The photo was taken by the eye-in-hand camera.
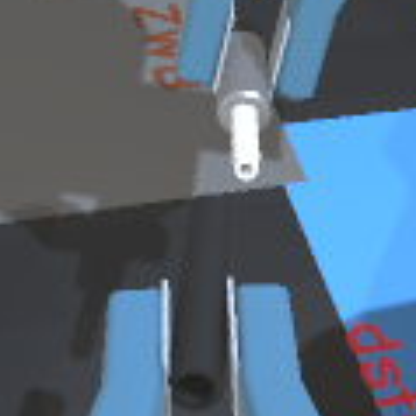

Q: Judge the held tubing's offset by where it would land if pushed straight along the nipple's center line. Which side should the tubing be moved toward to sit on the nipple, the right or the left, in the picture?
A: right

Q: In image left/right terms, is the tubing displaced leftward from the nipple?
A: Yes

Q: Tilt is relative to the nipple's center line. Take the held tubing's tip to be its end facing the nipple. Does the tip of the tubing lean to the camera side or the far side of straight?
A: It leans to the camera side, by 2°.

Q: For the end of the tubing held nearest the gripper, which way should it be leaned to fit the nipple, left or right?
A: right

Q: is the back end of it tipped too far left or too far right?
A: left

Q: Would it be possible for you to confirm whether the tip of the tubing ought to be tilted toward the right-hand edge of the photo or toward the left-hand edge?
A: It ought to be tilted toward the left-hand edge.

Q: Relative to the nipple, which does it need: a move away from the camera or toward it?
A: toward

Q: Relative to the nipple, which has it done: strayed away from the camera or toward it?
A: away

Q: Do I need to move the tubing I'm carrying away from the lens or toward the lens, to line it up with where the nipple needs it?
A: I need to move it toward the lens.
